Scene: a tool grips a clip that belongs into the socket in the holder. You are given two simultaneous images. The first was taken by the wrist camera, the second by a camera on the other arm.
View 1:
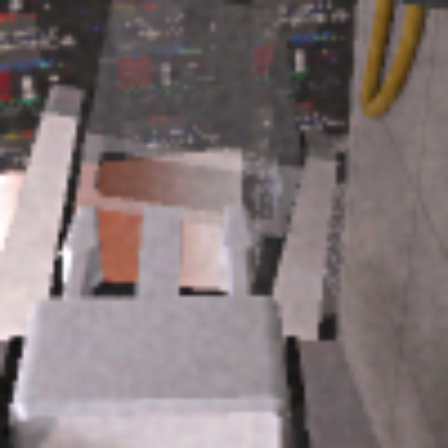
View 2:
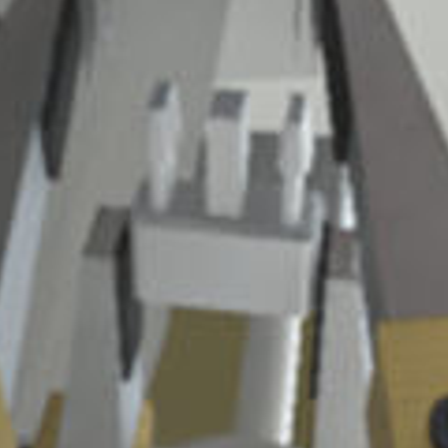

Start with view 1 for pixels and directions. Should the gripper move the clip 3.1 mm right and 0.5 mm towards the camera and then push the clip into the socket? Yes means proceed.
No. Twist the clip 11° clockwise, as seen from its tail end. Then make that move, and guide it straight in.
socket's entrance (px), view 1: (189, 186)
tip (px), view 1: (162, 223)
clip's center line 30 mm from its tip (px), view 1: (153, 398)
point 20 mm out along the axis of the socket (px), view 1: (185, 283)
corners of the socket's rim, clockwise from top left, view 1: (101, 149), (284, 179), (272, 222), (93, 194)
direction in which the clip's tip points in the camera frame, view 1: [-0.09, -0.51, 0.86]
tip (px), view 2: (228, 101)
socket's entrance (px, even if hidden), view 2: (204, 51)
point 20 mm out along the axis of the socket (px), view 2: (206, 166)
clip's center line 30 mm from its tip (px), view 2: (226, 260)
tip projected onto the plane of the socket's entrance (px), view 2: (228, 55)
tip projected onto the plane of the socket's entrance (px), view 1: (164, 189)
